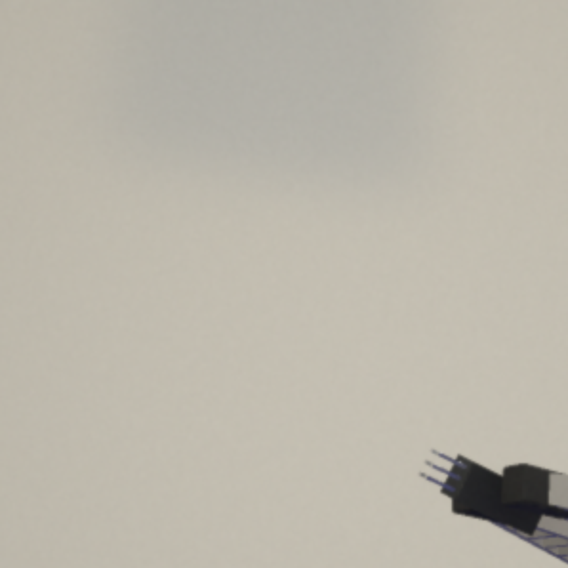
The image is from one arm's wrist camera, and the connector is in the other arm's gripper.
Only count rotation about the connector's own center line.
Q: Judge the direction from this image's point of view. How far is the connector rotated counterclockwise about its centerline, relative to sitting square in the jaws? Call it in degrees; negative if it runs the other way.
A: -25
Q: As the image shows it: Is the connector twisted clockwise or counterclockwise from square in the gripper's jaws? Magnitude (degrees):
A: Clockwise, 25°
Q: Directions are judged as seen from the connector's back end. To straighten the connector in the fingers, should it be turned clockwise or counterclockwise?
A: Clockwise
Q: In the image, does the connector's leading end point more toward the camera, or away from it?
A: Toward
